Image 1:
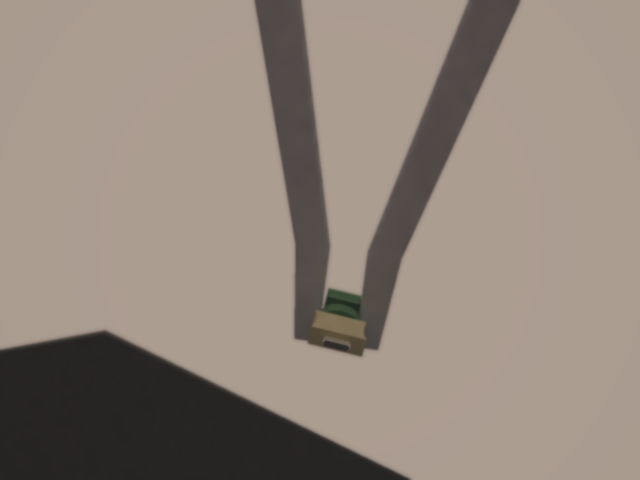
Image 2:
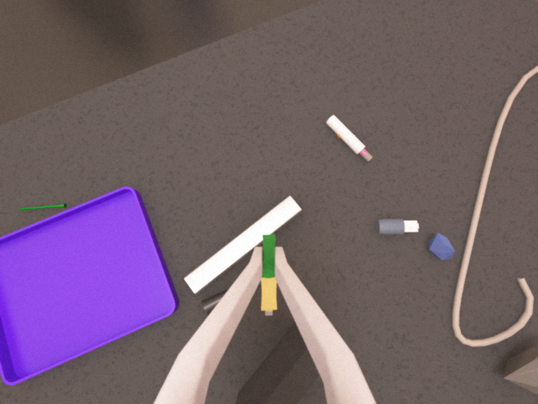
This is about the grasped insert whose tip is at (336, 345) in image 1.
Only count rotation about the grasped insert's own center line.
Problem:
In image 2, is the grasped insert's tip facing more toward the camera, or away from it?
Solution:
Away
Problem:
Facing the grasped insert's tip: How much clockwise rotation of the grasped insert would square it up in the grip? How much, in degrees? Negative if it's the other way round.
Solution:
-6
